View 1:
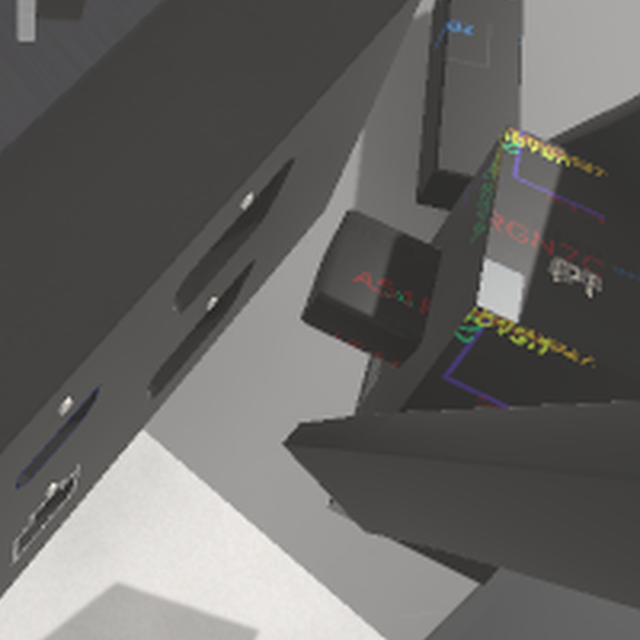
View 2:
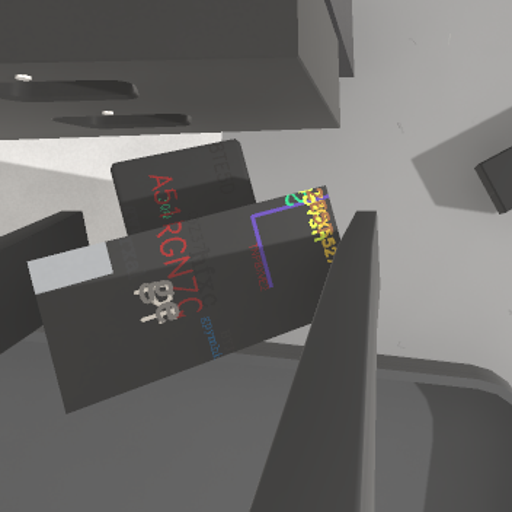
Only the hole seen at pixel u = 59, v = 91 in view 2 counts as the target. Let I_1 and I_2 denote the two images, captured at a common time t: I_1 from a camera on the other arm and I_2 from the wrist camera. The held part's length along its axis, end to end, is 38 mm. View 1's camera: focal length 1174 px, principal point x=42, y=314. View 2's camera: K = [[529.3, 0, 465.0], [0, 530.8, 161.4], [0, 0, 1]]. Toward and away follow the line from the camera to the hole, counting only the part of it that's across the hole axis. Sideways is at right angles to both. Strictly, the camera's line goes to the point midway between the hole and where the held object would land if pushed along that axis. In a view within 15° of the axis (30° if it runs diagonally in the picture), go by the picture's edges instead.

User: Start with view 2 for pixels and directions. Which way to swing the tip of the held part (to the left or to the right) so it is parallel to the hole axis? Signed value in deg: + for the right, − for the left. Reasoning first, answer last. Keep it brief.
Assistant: Tip at x=178, y=153
30 mm back along its center line: x=215, y=295
If it were straight, that would be at x=176, y=304
The difference has a component of 39.5 px to the right
At about 5.61 px/mm, that's 39.5 / 5.61 = 7.0 mm
Its tail end leans asin(7.0 / 30) = 13° that way, so its tip points to the left
Final answer: 13

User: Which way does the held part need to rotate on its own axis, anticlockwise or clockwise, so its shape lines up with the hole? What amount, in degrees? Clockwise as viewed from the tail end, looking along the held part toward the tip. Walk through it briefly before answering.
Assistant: Across its tip, its midline runs from x=116, y=165 to x=234, y=141
Matched to the hole, that would run from x=122, y=167 to x=232, y=139
So it's rolled about 19° clockwise
Final answer: anticlockwise, 19°

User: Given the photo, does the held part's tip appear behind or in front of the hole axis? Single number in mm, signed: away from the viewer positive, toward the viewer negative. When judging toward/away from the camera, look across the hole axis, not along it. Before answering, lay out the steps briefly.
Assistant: View 2: tip at x=178, y=153, hole at x=59, y=91
View 1: tip at x=323, y=267, hole at x=231, y=241
Let g be the gap along the axis, d the offset away from view 2's camera, and s the offset to the right in view 2
s ≈ 19.2 mm
In view 2 it looks 10.3 mm out along the axis: 0.97 g + 0.24 d - 0.02 s = 10.3
In view 1 it looks -4.1 mm across the axis (down is positive): 0.88 d - 0.48 s = -4.1
Solving: g = 9.6 mm, d = 5.8 mm
Final answer: 5.8
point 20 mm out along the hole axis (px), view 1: x=363, y=328
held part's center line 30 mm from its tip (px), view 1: x=518, y=359
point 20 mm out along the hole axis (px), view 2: x=54, y=204
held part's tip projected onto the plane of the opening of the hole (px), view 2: x=178, y=108
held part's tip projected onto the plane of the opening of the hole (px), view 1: x=268, y=232

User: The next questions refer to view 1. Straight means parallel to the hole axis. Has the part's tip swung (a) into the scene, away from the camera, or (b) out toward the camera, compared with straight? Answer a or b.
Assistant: b

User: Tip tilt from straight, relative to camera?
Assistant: 11° toward the camera.
